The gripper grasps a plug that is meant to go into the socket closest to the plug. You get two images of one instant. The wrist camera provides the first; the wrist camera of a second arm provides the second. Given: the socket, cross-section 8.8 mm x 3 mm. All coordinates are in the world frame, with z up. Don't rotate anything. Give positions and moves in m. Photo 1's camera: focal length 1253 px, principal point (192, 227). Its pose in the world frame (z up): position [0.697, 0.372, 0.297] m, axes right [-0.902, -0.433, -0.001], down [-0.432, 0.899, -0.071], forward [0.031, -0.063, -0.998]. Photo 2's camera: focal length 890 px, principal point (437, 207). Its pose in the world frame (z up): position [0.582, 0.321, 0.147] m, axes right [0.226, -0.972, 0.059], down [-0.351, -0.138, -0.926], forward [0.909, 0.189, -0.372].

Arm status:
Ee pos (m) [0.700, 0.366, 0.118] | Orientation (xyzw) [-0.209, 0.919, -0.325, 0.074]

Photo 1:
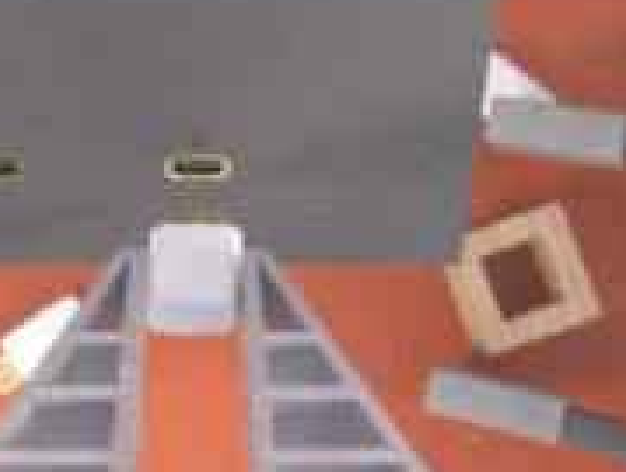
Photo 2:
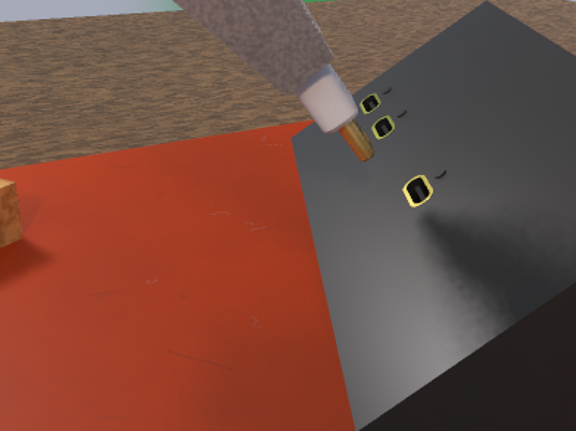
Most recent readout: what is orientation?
[-0.209, 0.919, -0.325, 0.074]
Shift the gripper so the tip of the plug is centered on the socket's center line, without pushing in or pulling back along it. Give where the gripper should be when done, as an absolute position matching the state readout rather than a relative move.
[0.701, 0.364, 0.120]
